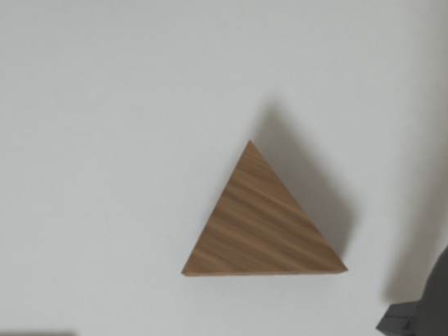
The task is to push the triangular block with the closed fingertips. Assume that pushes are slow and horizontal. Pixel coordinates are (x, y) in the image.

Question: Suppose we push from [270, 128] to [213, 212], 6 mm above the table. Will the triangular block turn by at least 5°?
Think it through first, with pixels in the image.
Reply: In the image, it goes mostly down.
The center of mass is at [258, 230].
The push's line passes left of the center of mass.
Pushing down, left of the center of mass, turns it counterclockwise.
Answer: Yes.
